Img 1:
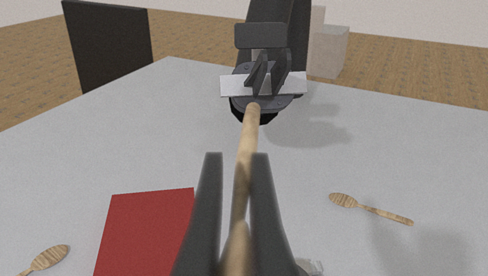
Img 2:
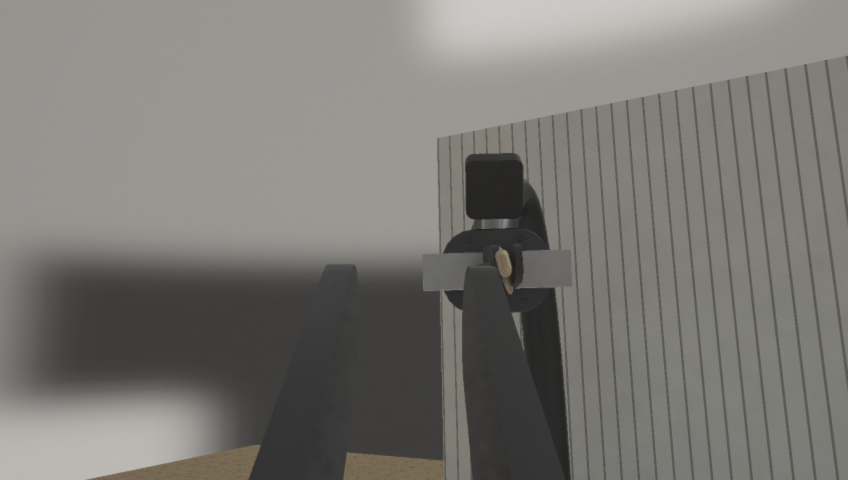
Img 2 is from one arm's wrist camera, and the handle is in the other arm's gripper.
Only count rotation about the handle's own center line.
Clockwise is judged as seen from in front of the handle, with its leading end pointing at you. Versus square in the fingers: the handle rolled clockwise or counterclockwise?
counterclockwise
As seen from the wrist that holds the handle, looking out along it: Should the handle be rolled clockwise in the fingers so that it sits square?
no
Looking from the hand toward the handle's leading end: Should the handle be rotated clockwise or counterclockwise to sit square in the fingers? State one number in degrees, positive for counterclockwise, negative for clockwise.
+12.0
